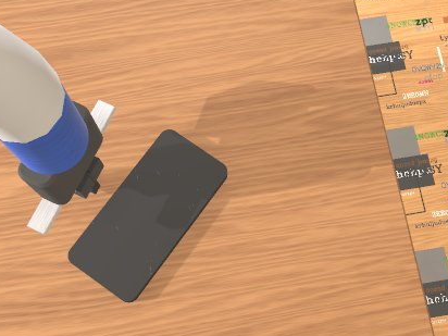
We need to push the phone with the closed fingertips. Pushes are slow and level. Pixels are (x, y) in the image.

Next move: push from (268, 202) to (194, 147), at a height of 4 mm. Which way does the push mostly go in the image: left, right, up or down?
left

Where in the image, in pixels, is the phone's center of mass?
(149, 213)

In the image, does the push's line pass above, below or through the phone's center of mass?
Above it

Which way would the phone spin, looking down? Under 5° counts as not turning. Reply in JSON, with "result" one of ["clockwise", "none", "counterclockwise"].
{"result": "counterclockwise"}
